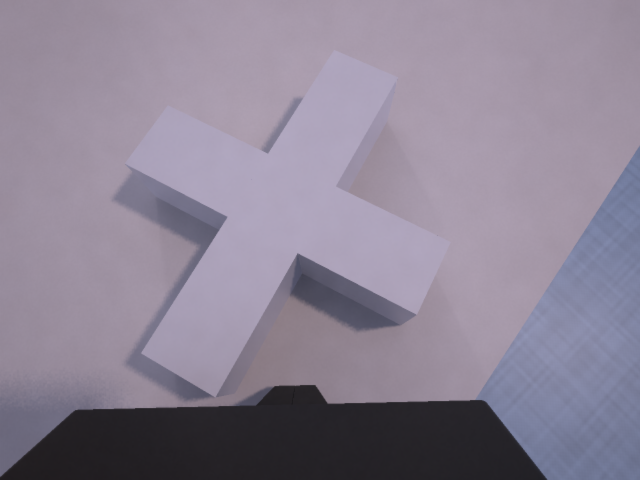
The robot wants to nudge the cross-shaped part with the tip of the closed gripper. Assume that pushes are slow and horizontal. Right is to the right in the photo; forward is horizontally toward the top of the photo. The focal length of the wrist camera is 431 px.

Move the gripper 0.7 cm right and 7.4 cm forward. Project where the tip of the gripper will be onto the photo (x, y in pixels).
(315, 190)

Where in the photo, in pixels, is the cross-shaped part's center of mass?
(285, 216)

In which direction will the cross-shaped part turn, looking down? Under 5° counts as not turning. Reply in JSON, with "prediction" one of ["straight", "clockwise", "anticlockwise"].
{"prediction": "anticlockwise"}
